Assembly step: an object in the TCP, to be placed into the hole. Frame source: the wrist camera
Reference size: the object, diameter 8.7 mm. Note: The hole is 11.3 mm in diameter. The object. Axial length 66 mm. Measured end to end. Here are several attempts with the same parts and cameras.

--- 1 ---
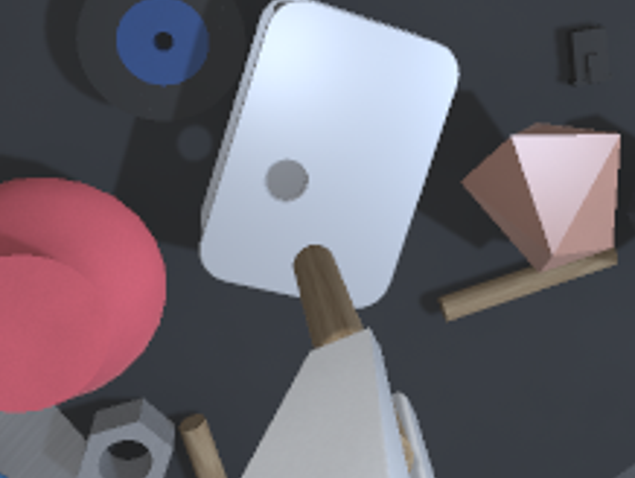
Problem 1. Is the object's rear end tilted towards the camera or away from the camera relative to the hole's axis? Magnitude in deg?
0°

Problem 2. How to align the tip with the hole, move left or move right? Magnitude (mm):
0.0 mm

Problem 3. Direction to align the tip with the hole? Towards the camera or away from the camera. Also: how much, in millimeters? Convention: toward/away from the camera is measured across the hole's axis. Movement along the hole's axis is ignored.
0.0 mm
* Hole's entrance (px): (286, 180)
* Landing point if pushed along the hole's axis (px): (286, 180)
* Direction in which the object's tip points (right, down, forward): [-0.24, -0.19, 0.95]

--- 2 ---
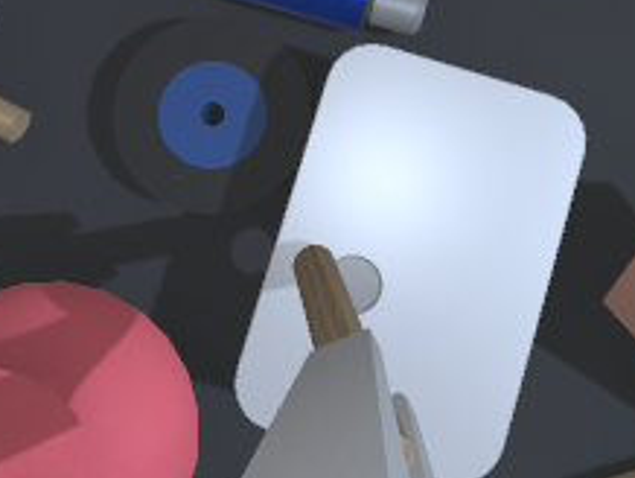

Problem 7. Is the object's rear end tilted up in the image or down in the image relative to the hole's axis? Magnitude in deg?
Down, 16°

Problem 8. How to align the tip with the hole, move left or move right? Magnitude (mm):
Right, 7.9 mm

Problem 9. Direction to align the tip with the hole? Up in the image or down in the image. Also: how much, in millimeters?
Down, 4.6 mm
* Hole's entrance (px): (352, 285)
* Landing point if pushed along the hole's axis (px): (315, 263)
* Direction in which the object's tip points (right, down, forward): [-0.24, -0.19, 0.95]

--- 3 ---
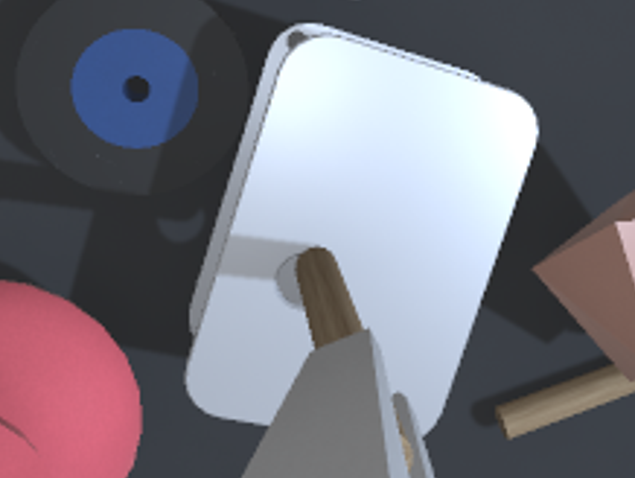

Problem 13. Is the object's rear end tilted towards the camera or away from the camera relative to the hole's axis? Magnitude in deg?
Towards, 1°

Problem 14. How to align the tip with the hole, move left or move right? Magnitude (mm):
Left, 3.1 mm

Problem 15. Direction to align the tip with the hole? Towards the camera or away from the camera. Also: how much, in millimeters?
Away, 2.7 mm
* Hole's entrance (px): (304, 281)
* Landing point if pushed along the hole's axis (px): (315, 265)
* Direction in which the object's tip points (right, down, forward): [-0.23, -0.18, 0.96]

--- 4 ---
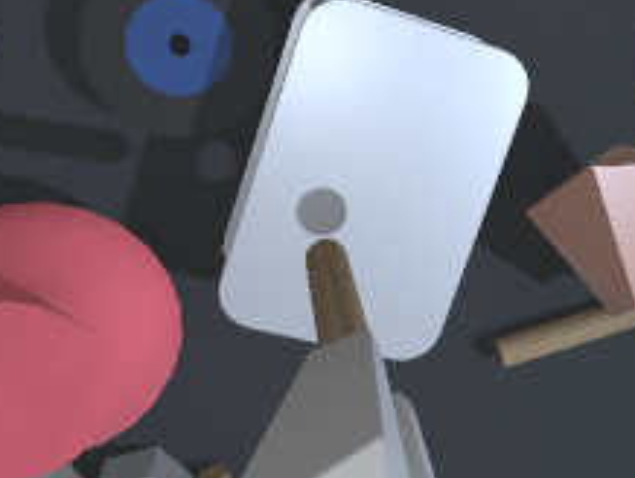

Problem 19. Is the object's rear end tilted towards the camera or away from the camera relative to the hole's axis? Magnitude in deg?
0°

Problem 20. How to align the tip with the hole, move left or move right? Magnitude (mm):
Right, 1.1 mm

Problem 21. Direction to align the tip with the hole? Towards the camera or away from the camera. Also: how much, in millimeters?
Towards, 0.1 mm
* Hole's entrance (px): (320, 212)
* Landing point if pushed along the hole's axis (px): (316, 214)
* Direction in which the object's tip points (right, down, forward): [-0.18, -0.21, 0.96]

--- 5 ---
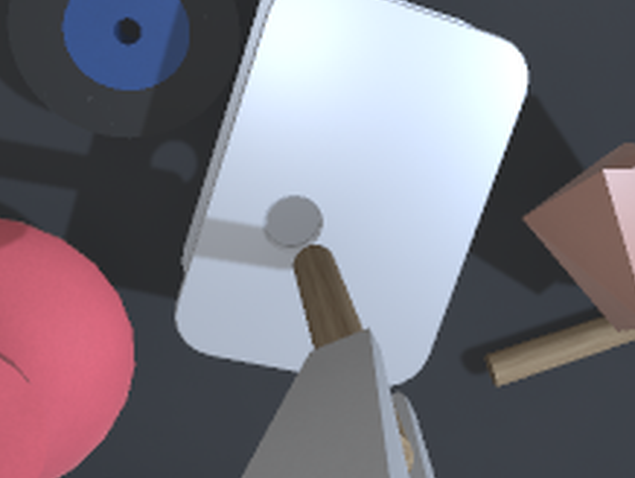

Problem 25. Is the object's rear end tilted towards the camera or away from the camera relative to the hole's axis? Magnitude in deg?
Towards, 2°

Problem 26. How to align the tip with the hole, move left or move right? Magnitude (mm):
Left, 2.3 mm

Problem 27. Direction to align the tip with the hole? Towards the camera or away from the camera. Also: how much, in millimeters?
Towards, 7.7 mm
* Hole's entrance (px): (292, 223)
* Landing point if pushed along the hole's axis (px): (311, 253)
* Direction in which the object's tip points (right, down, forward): [-0.24, -0.19, 0.95]

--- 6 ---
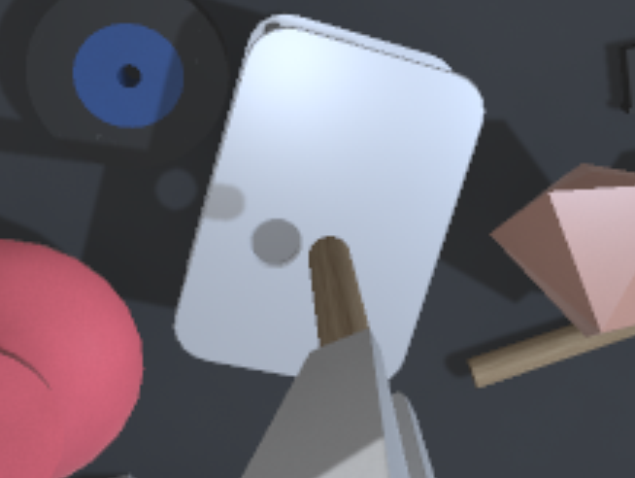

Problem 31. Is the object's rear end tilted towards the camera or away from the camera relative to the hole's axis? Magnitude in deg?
0°

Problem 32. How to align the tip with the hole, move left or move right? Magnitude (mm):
Left, 11.5 mm

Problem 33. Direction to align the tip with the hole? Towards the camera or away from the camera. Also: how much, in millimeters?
Away, 5.9 mm
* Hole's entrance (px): (275, 243)
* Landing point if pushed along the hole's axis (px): (321, 214)
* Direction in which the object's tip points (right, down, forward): [-0.17, -0.22, 0.96]

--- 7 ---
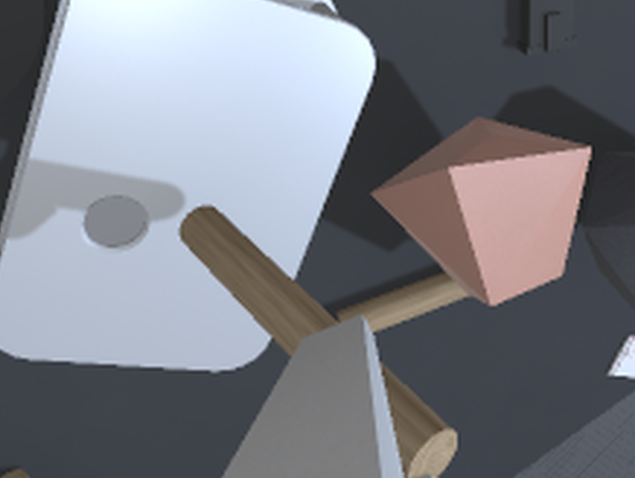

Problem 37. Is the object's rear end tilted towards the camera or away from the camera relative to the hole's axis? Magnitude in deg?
Away, 2°

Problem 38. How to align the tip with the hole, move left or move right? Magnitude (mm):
Left, 15.3 mm

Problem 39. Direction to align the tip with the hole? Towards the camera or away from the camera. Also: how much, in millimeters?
Away, 1.5 mm
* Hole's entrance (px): (115, 224)
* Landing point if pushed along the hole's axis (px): (195, 204)
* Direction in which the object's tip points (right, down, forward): [-0.64, -0.36, 0.68]

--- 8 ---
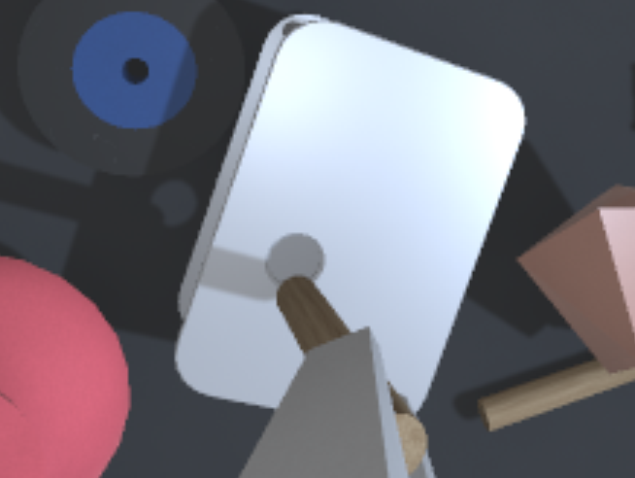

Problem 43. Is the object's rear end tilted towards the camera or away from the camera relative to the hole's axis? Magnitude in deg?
Towards, 5°

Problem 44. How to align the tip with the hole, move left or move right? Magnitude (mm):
Right, 1.8 mm

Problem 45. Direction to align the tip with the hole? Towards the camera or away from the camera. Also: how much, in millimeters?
Towards, 4.9 mm
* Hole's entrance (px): (295, 261)
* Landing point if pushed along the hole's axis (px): (293, 284)
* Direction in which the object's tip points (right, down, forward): [-0.32, -0.06, 0.95]
